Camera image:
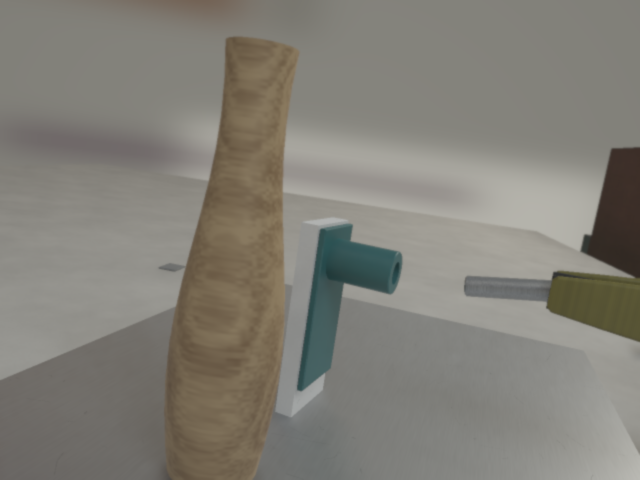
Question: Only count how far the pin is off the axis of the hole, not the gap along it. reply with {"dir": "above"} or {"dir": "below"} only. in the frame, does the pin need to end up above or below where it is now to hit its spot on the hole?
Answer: {"dir": "below"}
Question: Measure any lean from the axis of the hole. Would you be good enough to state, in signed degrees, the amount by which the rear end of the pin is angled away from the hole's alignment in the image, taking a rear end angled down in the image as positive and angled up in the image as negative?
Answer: -10°
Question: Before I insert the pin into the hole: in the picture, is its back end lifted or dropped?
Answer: Lifted
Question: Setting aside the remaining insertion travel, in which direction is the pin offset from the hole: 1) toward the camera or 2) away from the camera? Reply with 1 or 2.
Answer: 2
